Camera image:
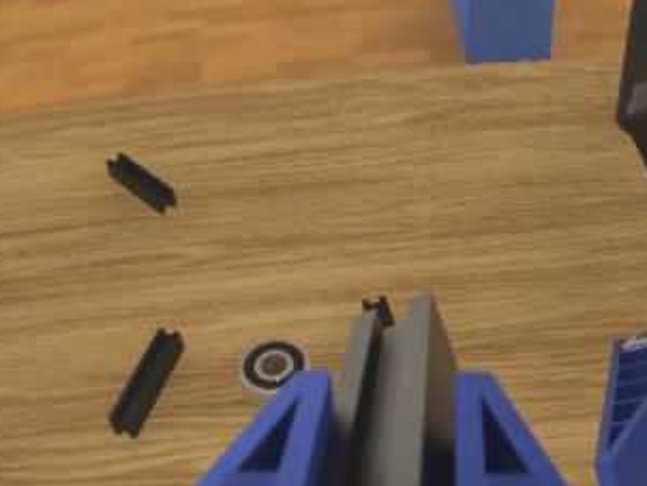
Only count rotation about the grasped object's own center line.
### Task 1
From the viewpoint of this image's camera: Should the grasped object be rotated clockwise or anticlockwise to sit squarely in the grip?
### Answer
Clockwise
